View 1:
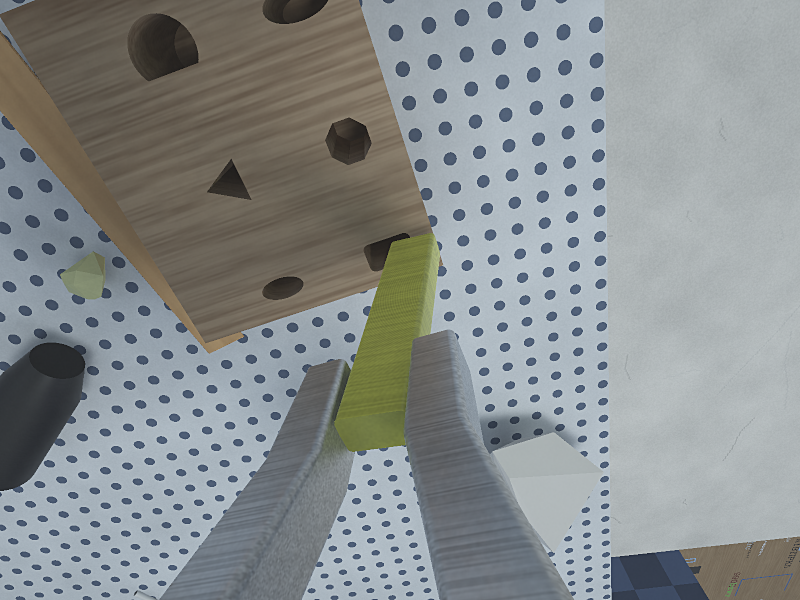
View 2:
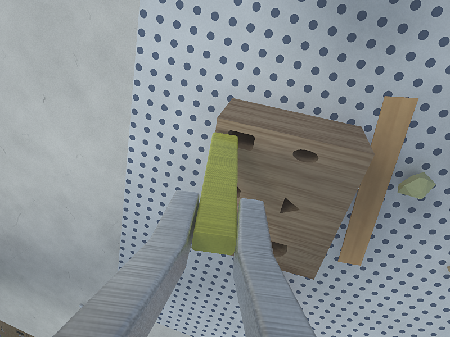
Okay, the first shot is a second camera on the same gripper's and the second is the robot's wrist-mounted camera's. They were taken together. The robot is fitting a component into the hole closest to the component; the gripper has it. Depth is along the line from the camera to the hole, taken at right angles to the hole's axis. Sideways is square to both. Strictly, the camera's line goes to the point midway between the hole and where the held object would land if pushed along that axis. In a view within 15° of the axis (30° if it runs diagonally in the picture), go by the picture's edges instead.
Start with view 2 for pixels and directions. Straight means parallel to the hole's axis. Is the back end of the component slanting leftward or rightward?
It slants rightward.

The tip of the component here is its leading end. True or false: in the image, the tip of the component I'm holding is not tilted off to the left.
False

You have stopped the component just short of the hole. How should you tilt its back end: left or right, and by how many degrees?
Left, 10.8°

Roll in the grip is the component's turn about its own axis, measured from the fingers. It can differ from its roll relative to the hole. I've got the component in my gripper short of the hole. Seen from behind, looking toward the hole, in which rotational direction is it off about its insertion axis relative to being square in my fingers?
Clockwise

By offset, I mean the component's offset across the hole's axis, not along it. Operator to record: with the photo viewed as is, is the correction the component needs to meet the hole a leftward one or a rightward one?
Rightward

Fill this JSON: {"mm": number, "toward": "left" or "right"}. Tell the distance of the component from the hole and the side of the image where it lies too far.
{"mm": 8, "toward": "left"}
